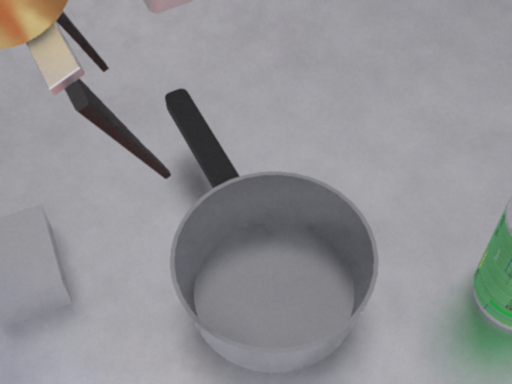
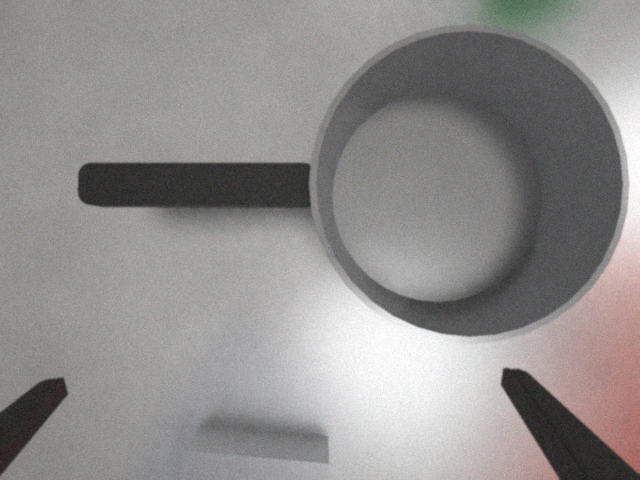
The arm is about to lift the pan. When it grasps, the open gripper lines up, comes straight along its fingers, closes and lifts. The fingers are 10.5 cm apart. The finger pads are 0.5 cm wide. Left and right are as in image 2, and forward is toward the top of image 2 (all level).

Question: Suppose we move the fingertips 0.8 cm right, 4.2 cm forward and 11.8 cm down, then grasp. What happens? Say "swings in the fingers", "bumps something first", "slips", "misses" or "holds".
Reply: swings in the fingers

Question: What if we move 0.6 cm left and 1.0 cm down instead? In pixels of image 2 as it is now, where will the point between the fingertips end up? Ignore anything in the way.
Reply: (265, 367)

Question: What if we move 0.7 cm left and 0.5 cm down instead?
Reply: (258, 373)

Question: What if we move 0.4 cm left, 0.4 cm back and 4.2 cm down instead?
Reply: (282, 351)

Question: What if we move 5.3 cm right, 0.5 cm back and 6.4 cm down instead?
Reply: (432, 340)
